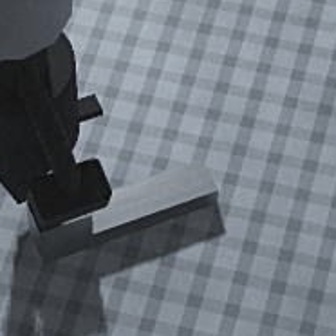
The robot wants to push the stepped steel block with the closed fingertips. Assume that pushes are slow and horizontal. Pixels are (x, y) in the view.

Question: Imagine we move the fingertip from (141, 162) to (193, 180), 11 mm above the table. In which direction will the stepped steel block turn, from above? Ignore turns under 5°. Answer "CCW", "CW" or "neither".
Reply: CW
